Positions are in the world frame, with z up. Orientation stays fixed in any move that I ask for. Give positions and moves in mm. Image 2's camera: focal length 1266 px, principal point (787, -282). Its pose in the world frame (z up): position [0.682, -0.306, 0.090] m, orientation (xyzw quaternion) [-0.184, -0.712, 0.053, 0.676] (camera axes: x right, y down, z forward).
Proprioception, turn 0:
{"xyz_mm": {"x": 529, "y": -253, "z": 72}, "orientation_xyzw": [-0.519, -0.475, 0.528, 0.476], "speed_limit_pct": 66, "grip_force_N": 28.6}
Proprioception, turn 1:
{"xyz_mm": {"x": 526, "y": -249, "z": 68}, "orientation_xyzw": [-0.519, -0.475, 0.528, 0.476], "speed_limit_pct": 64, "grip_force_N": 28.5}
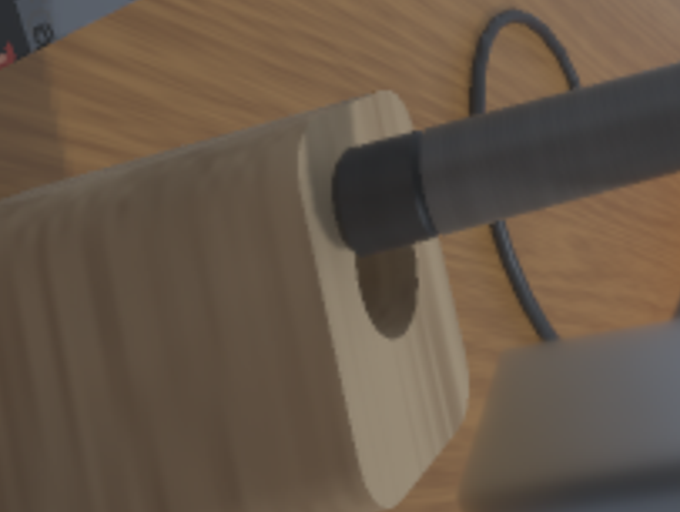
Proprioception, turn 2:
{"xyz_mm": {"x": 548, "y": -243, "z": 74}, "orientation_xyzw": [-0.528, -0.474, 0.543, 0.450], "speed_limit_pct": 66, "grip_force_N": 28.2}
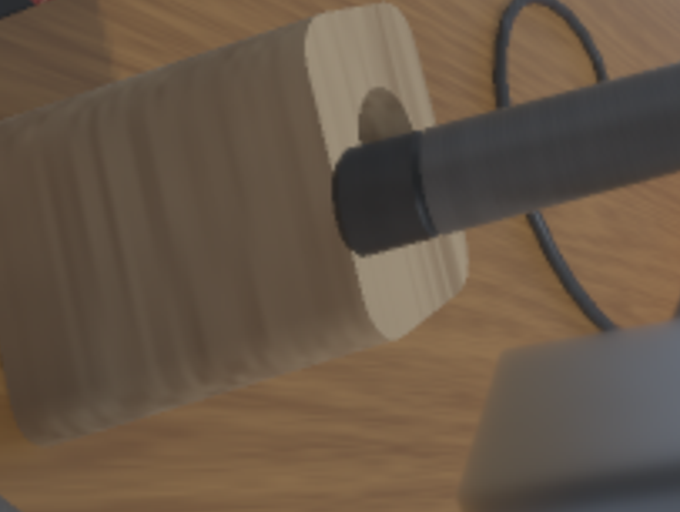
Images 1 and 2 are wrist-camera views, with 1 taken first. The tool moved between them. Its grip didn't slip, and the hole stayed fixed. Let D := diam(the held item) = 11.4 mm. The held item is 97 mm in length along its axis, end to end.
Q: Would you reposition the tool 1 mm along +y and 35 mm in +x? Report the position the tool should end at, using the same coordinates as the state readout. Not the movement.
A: {"x": 583, "y": -242, "z": 74}
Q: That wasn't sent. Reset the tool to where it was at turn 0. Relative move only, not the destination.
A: {"x": -19, "y": -10, "z": -2}
